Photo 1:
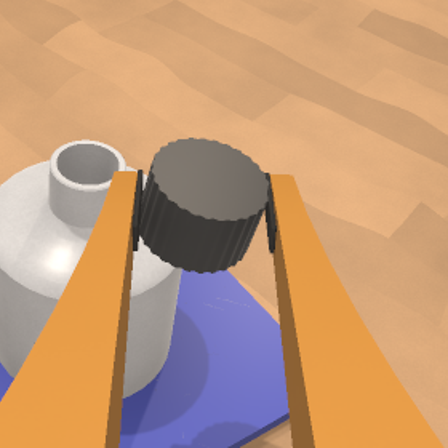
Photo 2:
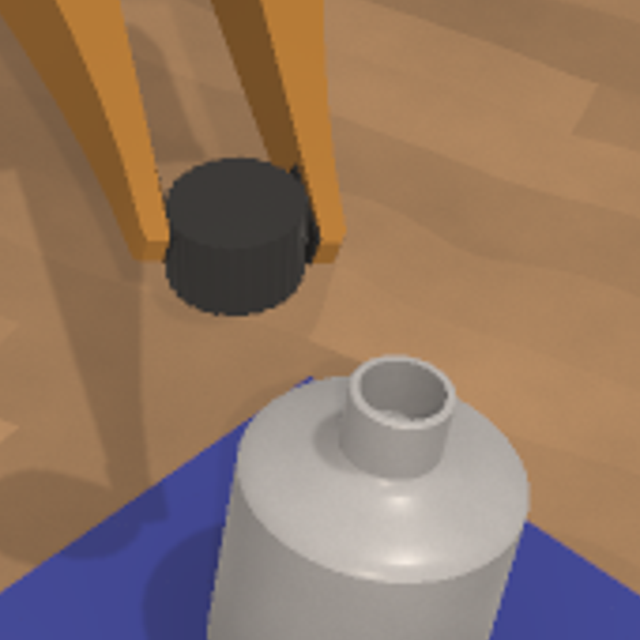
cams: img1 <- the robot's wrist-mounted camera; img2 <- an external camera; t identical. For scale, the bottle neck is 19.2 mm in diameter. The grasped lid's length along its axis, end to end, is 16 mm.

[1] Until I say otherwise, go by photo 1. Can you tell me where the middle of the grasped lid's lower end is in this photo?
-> (192,230)
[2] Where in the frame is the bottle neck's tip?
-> (88,163)
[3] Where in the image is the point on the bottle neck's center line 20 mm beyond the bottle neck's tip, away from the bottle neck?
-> (91,99)
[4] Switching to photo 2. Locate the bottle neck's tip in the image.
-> (403,390)
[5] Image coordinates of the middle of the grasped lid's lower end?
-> (235,269)
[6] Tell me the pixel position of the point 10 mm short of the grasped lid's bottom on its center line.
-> (235,227)
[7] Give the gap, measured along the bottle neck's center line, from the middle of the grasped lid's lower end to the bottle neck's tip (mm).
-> 8 mm
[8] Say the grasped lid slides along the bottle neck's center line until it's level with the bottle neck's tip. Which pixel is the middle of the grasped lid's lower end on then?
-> (230,301)
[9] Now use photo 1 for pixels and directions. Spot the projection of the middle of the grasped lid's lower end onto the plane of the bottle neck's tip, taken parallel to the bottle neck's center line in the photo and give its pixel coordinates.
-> (188,253)
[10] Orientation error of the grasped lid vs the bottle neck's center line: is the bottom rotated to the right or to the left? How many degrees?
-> left, 7°
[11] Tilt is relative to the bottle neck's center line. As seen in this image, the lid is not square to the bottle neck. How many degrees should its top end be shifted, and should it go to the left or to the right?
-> 7 degrees, to the left
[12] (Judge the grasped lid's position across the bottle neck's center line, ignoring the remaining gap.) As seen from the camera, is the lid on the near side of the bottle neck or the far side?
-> near
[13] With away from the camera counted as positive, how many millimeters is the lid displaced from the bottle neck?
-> -27 mm
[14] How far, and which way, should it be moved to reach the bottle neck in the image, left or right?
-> 26 mm left
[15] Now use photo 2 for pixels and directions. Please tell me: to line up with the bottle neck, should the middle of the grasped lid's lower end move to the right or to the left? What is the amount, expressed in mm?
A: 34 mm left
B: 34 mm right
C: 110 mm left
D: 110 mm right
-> B
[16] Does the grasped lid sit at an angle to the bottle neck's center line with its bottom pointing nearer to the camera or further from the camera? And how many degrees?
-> further, 3°
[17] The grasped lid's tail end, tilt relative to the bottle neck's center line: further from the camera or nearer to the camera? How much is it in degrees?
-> nearer, 3°
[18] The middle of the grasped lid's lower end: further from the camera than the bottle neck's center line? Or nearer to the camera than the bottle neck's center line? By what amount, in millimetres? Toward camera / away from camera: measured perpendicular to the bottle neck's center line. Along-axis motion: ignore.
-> further, 15 mm
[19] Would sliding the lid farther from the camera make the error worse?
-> Yes
